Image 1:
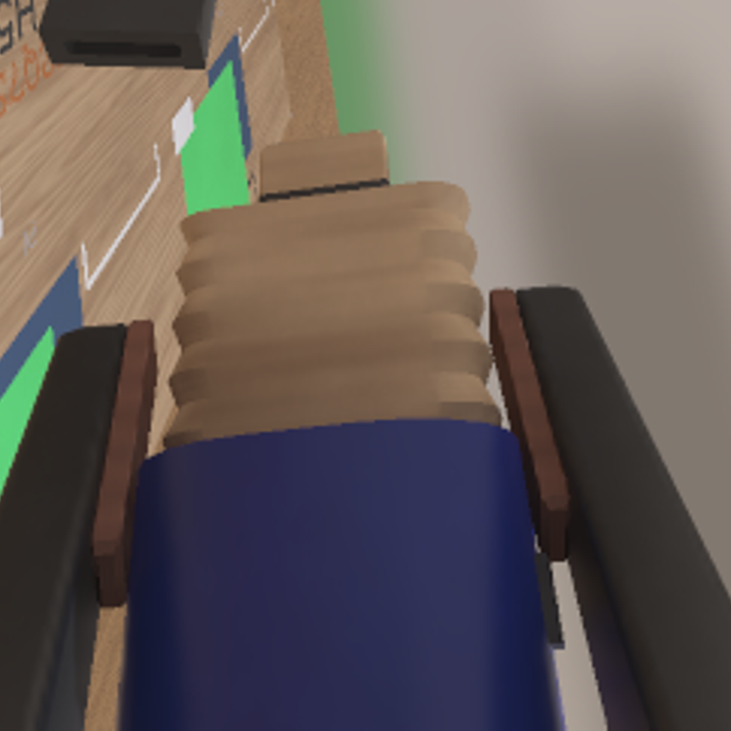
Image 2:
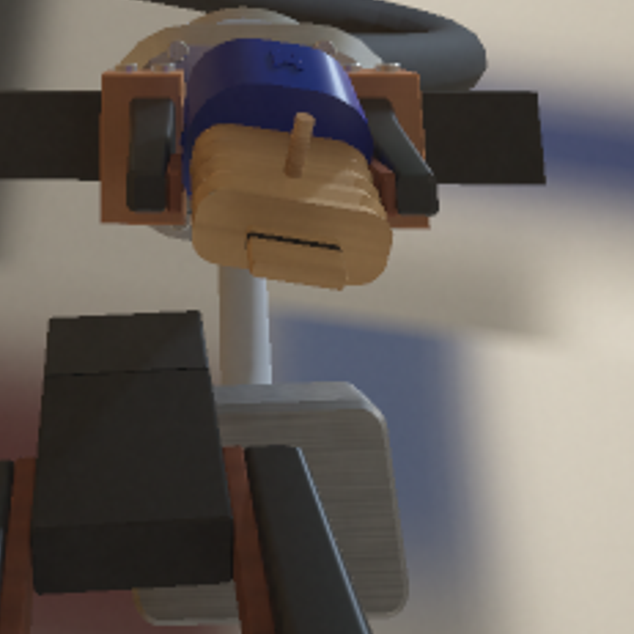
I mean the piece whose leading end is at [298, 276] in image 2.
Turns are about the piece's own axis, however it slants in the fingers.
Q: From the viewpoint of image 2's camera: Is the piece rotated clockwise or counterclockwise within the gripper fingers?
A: Clockwise
